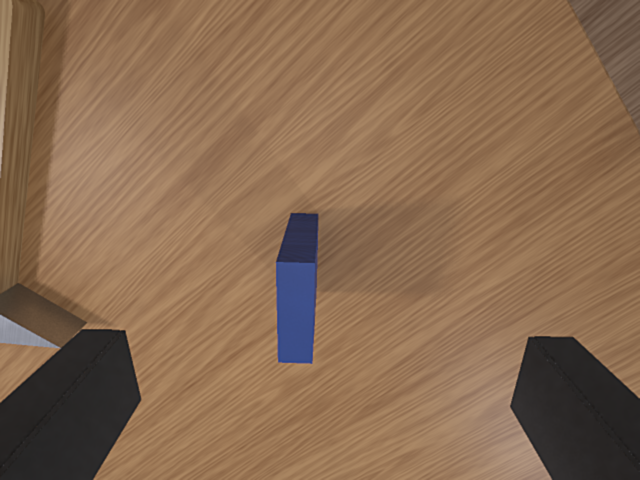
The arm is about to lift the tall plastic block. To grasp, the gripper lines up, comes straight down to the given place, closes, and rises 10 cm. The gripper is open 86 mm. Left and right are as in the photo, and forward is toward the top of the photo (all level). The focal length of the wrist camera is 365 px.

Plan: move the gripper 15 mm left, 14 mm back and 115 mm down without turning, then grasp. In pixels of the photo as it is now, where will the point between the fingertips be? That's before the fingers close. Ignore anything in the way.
(298, 237)

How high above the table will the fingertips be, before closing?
46 mm

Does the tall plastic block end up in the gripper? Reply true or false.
true

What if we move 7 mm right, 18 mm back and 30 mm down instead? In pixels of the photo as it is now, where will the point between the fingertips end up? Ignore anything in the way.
(345, 347)

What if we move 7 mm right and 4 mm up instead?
(355, 382)

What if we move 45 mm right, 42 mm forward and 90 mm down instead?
(436, 134)

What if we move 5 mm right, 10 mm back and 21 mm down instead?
(340, 344)

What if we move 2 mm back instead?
(324, 375)

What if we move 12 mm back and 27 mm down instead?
(325, 338)

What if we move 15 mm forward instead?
(324, 313)

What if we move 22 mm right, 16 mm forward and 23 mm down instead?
(408, 260)
